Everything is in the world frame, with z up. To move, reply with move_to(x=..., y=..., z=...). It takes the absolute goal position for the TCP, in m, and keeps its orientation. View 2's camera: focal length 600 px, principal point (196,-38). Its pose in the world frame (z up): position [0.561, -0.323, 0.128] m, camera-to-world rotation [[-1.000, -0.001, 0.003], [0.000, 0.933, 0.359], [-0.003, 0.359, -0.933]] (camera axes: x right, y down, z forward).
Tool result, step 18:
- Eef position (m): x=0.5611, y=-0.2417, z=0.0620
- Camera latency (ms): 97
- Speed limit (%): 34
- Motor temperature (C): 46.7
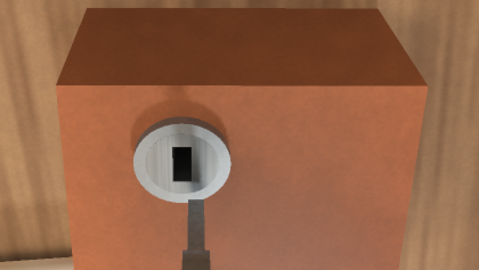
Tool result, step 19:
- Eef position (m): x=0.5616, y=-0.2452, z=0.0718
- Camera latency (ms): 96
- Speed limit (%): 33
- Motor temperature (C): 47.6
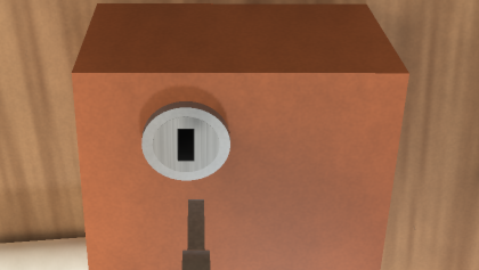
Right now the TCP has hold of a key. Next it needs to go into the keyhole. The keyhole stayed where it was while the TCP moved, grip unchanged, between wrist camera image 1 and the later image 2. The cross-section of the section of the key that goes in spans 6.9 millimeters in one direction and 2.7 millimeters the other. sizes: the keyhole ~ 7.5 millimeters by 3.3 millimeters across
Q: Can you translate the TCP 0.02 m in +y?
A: move_to(x=0.5616, y=-0.2252, z=0.0718)

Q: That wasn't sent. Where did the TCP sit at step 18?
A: x=0.5611, y=-0.2417, z=0.0620
